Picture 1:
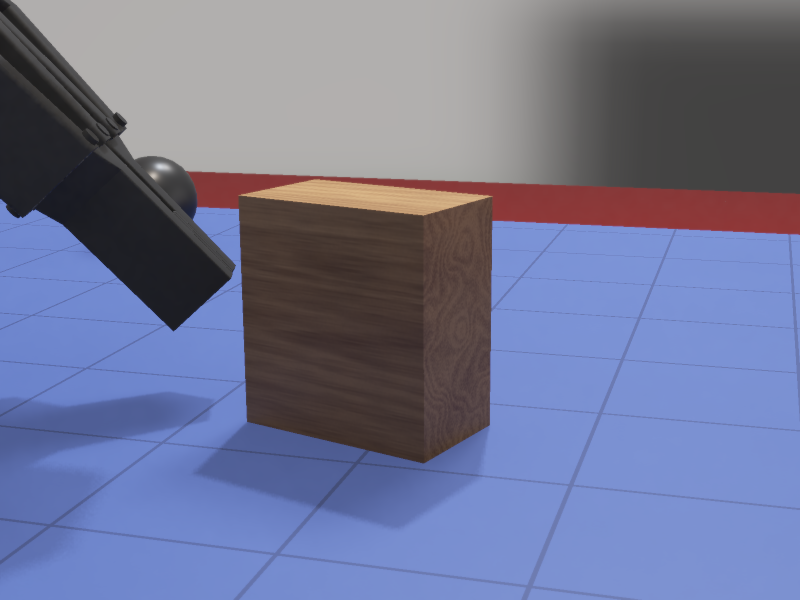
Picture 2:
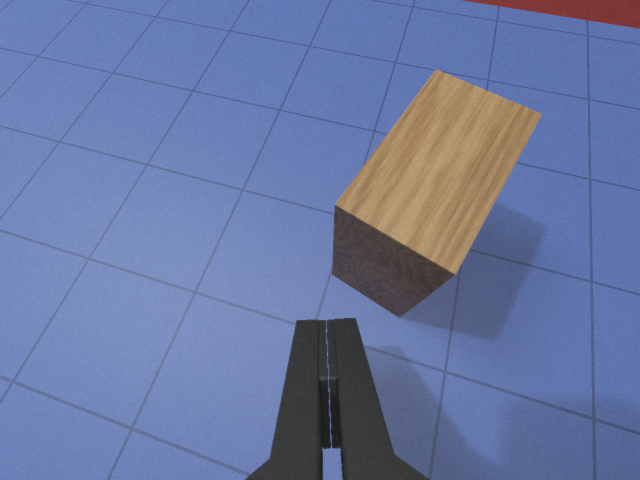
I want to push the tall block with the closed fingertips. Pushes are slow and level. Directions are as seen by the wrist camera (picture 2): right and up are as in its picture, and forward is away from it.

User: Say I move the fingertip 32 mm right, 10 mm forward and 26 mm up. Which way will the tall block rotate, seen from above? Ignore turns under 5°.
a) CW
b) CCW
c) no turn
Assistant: b
